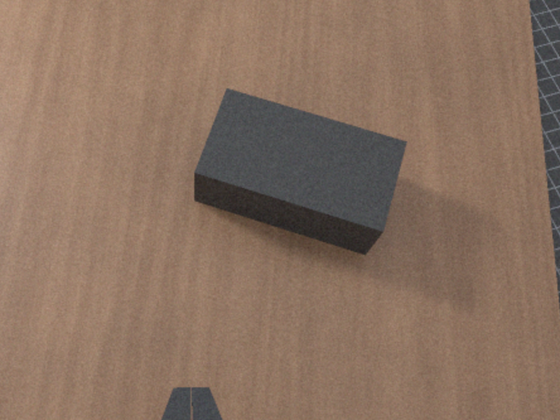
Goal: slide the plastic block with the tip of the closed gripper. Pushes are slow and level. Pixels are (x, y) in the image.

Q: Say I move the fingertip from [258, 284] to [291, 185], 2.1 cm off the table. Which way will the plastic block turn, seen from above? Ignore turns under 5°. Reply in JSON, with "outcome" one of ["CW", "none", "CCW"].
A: {"outcome": "none"}

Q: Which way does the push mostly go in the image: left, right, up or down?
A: up
